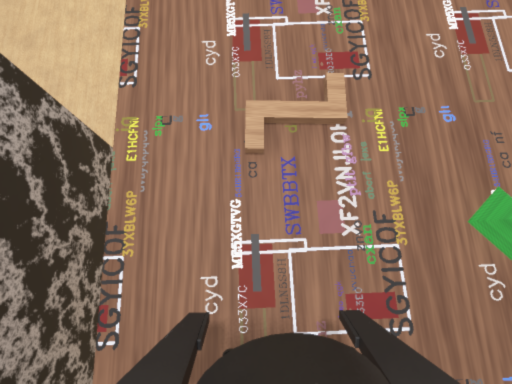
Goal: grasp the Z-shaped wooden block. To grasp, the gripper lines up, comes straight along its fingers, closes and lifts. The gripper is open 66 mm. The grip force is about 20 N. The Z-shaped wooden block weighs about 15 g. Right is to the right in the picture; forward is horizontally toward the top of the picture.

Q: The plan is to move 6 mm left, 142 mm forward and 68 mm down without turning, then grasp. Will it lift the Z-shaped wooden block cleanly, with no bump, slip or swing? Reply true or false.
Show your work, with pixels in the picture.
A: Open fingertips: (221, 125) and (297, 124)
Their height above the table: 8 mm
Way in: clear.
The fingers overlap it by 4 mm from their tips.
Width at the pads: 15 mm
Once gripped, the pads press on it head-on.
Weight: about 15 g
Center of mass: (295, 112)
The pads can hold that.
Answer: true

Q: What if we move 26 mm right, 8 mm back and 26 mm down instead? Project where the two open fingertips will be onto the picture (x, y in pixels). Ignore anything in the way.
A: (259, 322) and (370, 320)

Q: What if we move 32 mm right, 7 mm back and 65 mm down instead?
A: (267, 310) and (358, 309)

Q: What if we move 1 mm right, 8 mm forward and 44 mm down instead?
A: (221, 292) and (320, 291)

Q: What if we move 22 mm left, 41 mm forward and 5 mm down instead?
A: (174, 236) and (291, 235)
